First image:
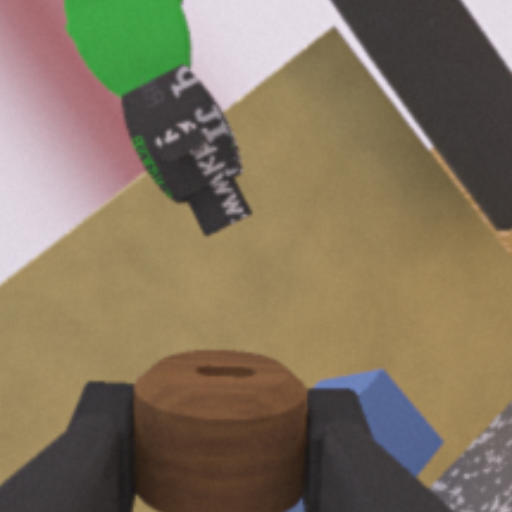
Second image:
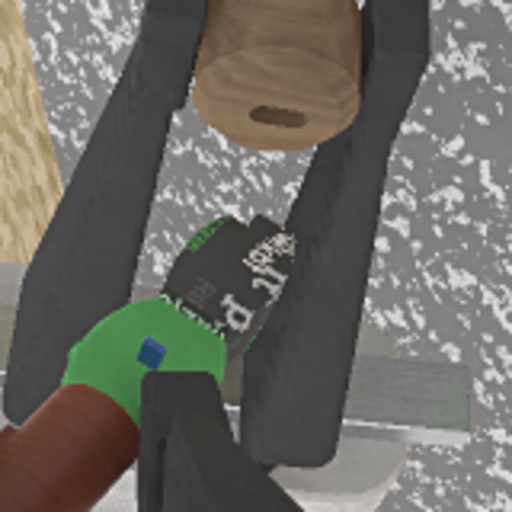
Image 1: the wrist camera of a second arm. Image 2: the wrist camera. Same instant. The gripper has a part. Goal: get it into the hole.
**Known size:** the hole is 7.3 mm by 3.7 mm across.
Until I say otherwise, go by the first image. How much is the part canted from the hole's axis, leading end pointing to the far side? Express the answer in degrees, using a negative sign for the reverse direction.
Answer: -15
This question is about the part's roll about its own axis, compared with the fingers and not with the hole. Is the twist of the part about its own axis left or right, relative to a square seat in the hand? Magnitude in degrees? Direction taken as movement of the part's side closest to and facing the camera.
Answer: 12° left
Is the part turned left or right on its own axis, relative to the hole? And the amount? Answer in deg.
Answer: 3° left
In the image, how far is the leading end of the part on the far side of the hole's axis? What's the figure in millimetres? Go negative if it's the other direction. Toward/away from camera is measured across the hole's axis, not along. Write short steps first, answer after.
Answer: The first image: leading end at [229, 225], hole at [225, 371]
The second image: leading end at [274, 232], hole at [278, 117]
Let g be the gap along the axis, d the offset away from the first image's camera, and s the offset to the right in the first image
s ≈ 0.0 mm
In the first image it looks 17.5 mm out along the axis: 0.94 g + 0.33 d = 17.5
In the second image it looks 13.3 mm out along the axis: 0.81 g - 0.58 d + 0.1 s = 13.3
Solving: g = 17.9 mm, d = 2.1 mm
Answer: 2.1
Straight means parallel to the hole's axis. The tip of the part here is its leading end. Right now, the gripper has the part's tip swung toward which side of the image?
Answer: Right
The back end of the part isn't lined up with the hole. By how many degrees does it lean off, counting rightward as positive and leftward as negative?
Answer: -29°
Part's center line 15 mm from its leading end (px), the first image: [172, 115]
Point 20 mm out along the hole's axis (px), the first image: [229, 211]
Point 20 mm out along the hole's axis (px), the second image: [270, 255]
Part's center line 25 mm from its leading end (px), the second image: [159, 358]
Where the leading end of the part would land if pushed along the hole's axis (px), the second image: [281, 108]
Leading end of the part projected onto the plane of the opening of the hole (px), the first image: [225, 366]
